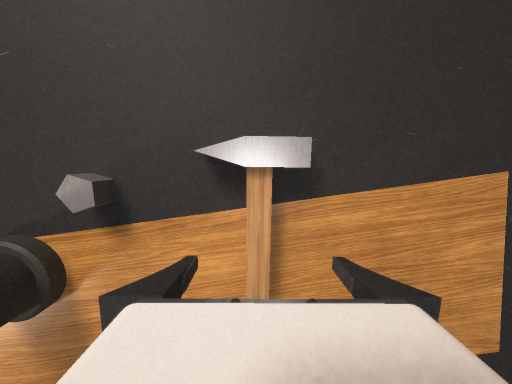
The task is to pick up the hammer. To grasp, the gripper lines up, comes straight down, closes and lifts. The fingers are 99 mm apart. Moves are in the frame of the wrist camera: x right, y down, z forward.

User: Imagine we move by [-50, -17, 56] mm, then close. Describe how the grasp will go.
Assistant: A finger hits the hammer on the way in.

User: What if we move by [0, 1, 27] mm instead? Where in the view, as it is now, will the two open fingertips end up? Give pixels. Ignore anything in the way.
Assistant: [207, 250] and [319, 251]
